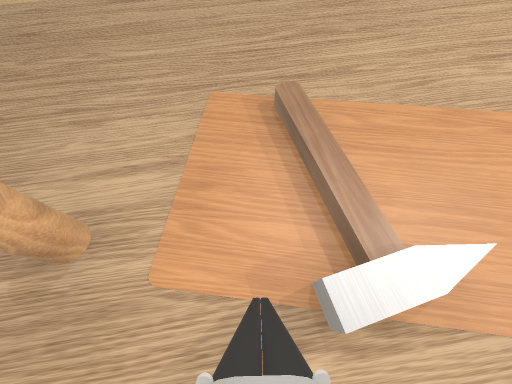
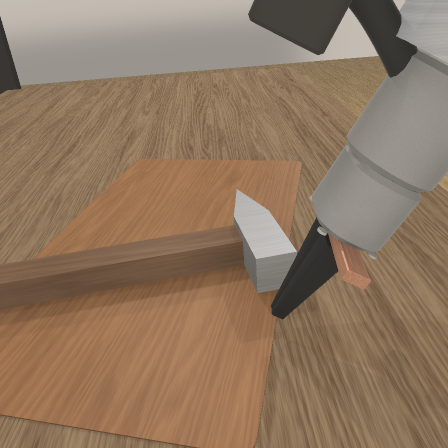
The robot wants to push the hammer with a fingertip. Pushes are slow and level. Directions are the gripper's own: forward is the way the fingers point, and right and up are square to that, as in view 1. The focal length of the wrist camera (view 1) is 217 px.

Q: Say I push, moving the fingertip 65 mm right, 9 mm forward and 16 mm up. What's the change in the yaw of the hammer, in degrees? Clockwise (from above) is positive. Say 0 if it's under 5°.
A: 0

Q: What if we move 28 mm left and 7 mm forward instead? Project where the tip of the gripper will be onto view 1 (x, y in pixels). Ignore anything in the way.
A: [216, 298]

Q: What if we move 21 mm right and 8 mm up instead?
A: [296, 289]

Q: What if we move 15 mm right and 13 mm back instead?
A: [289, 315]

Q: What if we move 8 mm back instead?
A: [260, 311]
